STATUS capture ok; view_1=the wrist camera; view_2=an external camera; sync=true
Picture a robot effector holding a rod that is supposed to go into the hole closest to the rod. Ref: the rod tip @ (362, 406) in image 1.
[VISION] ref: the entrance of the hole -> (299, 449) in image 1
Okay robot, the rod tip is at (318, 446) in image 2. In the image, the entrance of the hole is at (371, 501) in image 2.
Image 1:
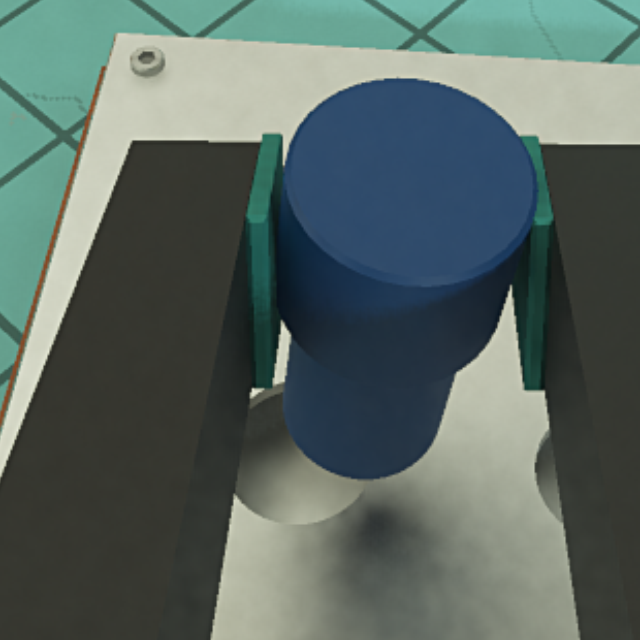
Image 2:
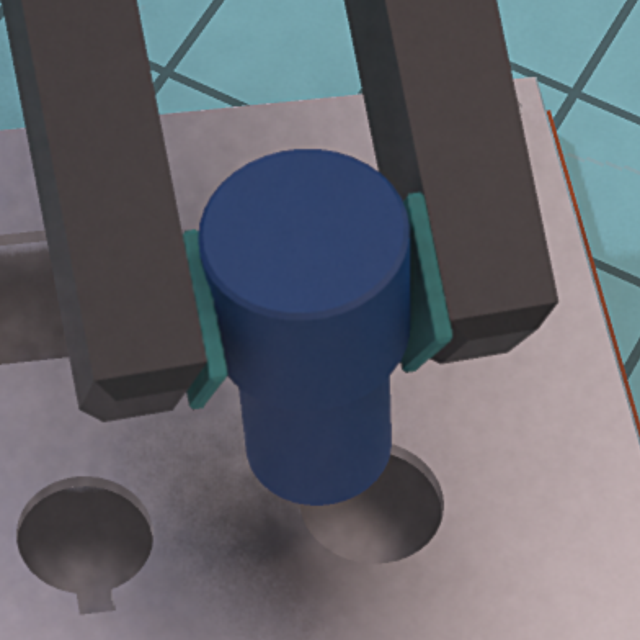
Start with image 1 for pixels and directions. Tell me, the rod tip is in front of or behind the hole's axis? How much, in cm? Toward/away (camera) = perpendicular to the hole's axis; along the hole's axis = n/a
in front, 0.18 cm

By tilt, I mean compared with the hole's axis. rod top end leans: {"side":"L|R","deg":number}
{"side":"R","deg":7}

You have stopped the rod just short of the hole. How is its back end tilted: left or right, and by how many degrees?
Right, 7°

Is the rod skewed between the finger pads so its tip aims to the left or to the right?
left

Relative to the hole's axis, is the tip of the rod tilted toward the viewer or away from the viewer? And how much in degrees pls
away, 1 degree
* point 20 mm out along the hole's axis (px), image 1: (290, 352)
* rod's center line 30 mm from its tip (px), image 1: (399, 235)
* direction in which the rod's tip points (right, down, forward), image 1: [-0.13, 0.67, 0.73]
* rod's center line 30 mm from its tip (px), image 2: (306, 283)
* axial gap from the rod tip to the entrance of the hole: 1.15 cm
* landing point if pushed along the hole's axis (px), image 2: (310, 503)
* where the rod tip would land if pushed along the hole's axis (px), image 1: (363, 460)

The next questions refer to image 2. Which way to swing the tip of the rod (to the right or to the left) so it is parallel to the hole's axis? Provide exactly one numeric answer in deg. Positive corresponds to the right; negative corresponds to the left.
-6
